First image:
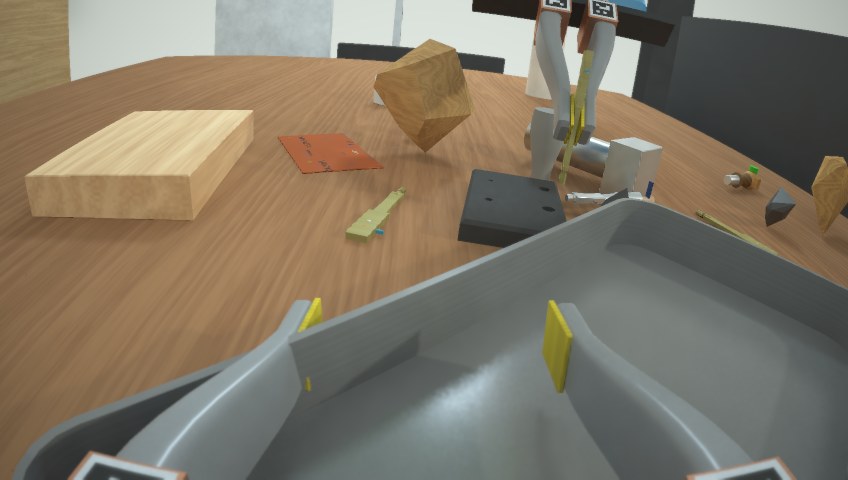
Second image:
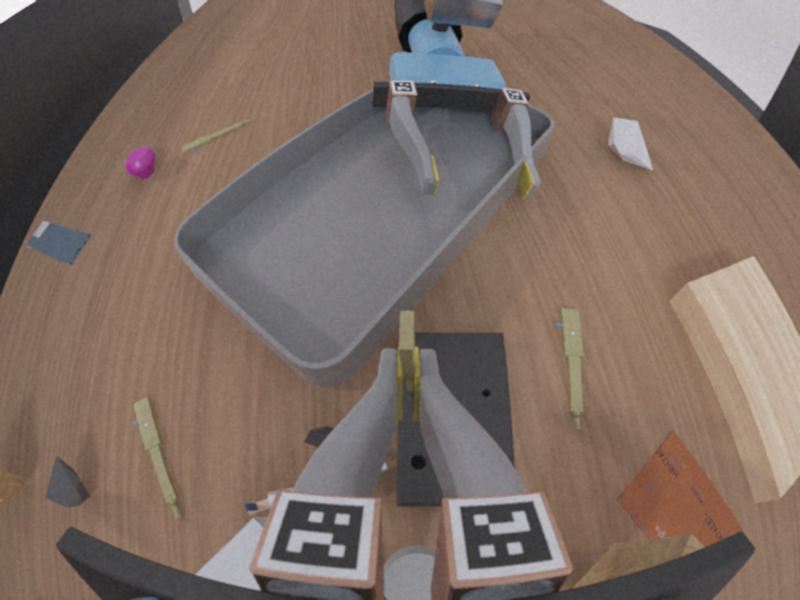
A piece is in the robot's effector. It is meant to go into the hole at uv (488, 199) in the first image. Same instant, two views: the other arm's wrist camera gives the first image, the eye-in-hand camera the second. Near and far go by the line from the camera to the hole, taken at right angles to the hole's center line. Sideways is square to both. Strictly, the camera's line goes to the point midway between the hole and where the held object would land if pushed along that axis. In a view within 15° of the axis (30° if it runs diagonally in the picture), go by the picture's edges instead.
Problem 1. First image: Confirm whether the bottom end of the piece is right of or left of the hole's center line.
Right
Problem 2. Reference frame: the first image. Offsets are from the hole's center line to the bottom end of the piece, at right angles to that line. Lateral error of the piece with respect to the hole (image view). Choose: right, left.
Right
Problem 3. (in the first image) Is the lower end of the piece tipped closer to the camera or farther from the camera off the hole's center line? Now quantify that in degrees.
5° closer
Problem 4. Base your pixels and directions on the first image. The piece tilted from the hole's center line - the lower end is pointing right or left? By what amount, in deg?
2° left
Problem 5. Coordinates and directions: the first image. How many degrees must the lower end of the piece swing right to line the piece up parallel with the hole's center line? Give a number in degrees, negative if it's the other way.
+2
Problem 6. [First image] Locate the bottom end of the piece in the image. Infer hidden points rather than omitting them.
(561, 183)
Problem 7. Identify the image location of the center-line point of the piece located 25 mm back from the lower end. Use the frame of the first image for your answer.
(572, 134)
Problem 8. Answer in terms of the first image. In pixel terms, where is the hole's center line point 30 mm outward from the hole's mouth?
(497, 141)
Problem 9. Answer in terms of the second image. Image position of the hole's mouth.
(486, 392)
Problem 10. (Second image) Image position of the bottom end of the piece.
(410, 386)
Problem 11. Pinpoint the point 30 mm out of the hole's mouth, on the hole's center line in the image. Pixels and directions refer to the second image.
(502, 370)
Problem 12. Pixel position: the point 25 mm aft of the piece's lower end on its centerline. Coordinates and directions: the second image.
(409, 371)
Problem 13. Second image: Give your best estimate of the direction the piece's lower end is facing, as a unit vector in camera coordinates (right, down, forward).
[0.04, 0.42, 0.91]
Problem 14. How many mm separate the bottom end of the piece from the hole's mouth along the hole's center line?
13.9 mm
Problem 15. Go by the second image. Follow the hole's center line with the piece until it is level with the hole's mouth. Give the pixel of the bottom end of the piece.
(410, 395)
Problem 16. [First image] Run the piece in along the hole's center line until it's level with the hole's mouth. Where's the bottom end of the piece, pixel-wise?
(555, 209)
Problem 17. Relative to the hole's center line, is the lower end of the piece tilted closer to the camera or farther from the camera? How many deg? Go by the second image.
6° farther
